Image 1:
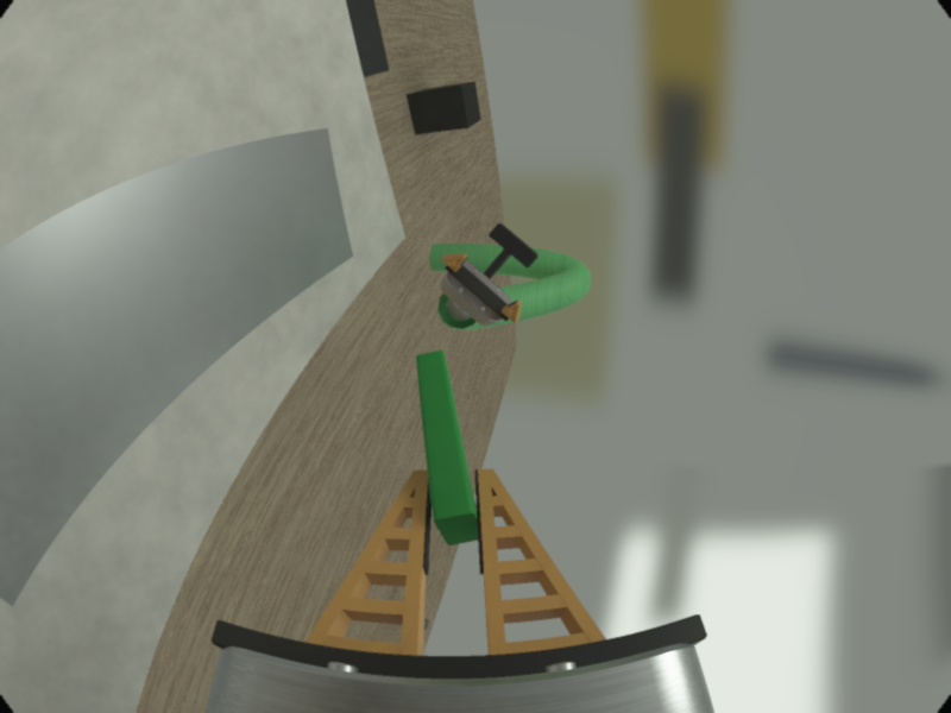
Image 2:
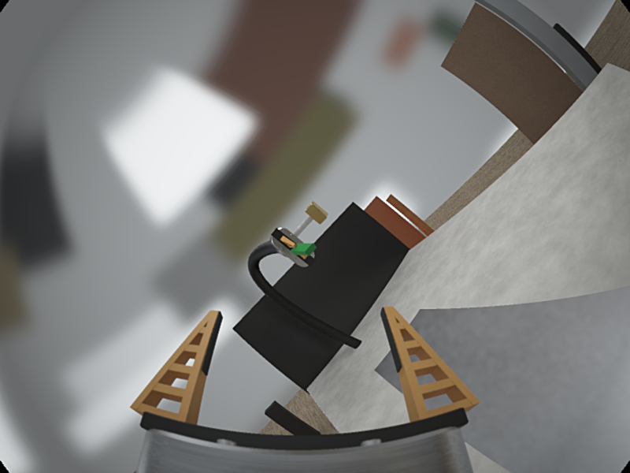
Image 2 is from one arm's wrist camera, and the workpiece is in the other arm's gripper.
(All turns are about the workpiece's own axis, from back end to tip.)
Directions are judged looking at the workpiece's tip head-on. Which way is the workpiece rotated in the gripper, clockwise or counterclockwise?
clockwise
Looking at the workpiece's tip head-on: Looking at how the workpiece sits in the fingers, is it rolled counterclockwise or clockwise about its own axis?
clockwise
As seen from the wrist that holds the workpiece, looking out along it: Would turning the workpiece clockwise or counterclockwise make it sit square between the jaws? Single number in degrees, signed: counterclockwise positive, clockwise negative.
-7
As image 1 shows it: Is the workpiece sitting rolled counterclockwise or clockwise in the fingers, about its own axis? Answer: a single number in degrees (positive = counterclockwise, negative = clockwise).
7
